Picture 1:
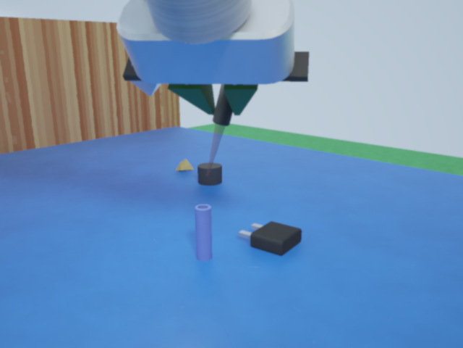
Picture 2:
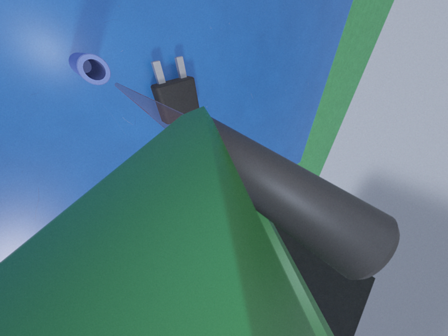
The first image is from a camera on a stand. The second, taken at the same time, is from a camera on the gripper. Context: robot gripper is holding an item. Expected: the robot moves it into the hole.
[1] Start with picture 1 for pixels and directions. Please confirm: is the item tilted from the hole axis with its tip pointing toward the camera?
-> no
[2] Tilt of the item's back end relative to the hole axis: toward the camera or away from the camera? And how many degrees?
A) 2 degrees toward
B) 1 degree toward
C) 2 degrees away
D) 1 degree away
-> A
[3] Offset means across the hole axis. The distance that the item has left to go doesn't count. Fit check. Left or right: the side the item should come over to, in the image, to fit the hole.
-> Left
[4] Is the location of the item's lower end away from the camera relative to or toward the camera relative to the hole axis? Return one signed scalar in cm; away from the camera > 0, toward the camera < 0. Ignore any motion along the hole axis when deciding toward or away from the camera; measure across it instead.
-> -0.12
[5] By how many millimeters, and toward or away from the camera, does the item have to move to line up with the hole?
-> 1.2 mm away from the camera.
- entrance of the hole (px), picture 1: (203,206)
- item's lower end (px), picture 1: (207,175)
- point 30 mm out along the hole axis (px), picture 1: (202,173)
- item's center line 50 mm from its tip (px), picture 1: (221,119)
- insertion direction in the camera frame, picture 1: [0.01, 0.96, 0.27]
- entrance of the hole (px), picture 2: (94,70)
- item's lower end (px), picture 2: (116,84)
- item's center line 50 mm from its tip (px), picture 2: (196,136)
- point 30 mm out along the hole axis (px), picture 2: (107,75)
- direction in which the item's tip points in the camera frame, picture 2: [-0.75, -0.52, 0.41]
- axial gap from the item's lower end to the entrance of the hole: 2.83 cm
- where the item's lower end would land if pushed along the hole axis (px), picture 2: (103,78)
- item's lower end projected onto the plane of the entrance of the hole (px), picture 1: (208,207)
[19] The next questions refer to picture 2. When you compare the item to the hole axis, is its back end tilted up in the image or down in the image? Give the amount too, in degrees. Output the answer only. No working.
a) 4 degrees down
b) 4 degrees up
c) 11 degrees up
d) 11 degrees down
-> d
